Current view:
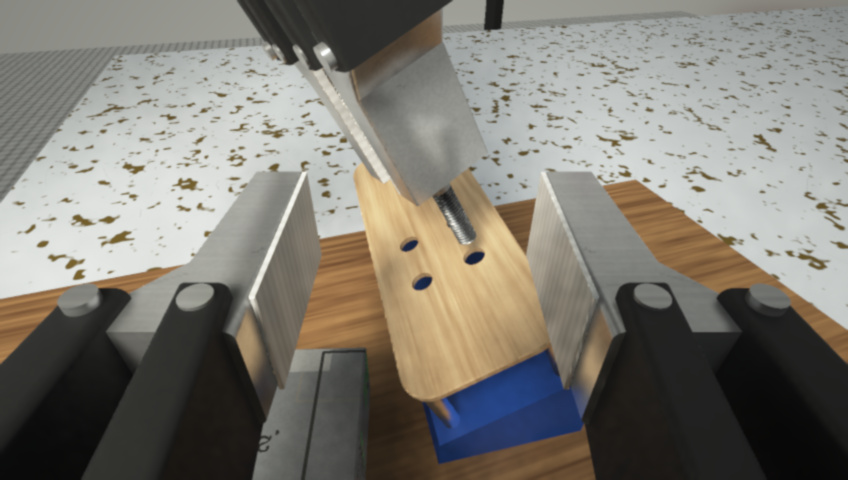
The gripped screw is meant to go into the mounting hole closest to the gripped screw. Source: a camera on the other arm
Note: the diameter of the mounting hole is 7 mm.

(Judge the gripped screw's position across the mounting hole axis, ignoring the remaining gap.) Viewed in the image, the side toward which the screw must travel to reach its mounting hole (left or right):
Left
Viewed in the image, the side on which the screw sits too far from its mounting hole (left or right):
Right
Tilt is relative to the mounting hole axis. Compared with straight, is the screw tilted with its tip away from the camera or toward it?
It's tilted with its tip toward the camera.
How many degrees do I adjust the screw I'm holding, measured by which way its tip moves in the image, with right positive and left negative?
-2°
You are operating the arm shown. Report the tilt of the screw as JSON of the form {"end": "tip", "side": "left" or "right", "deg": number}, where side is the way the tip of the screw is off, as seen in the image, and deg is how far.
{"end": "tip", "side": "right", "deg": 2}
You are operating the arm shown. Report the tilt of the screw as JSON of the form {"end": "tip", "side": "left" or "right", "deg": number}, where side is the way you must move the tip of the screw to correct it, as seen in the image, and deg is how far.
{"end": "tip", "side": "left", "deg": 2}
